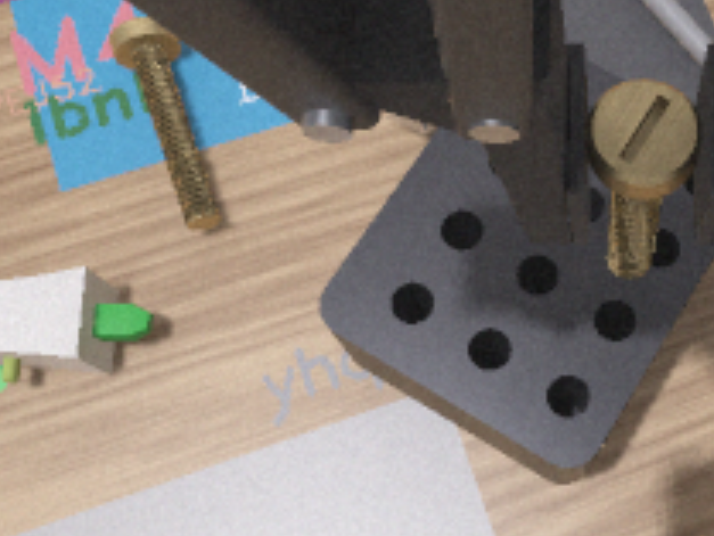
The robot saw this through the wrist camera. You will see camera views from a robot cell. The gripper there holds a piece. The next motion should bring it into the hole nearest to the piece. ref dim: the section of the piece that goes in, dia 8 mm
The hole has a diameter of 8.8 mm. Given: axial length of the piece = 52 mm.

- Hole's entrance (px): (614, 320)
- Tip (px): (629, 259)
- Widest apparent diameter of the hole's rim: 43 px
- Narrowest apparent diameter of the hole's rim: 41 px
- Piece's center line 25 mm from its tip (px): (635, 206)
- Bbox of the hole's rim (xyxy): [593, 300, 636, 341]
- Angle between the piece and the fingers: 5.2 deg
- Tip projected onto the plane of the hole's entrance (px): (616, 304)
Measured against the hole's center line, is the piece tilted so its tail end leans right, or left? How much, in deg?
3.1 deg left
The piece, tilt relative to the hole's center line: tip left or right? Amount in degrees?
3.1 deg right
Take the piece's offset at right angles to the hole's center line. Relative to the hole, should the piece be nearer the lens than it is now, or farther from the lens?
Nearer
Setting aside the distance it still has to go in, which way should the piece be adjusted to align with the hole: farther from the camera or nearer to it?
Nearer
